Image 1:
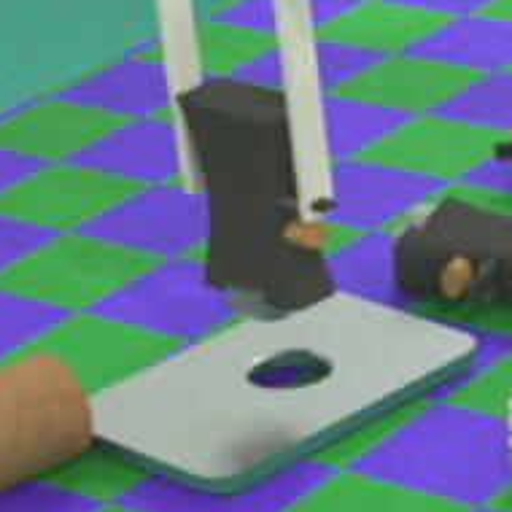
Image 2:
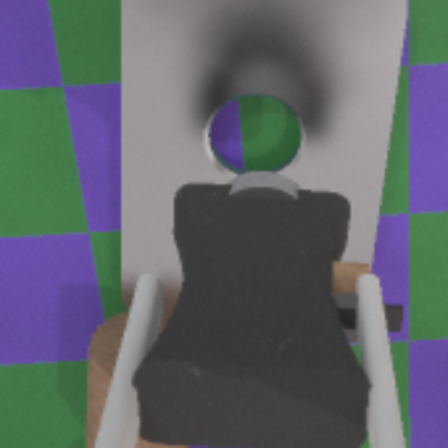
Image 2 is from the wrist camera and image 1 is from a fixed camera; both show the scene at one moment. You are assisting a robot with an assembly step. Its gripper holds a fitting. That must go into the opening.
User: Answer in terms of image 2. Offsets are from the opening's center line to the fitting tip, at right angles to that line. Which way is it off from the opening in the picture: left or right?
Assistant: Right
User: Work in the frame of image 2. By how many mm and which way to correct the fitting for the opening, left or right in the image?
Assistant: 1.9 mm left
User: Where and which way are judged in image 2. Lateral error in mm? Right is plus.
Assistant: 1.9 mm
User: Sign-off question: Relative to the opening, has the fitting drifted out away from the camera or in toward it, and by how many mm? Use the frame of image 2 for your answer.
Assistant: Out away from the camera, 5.1 mm
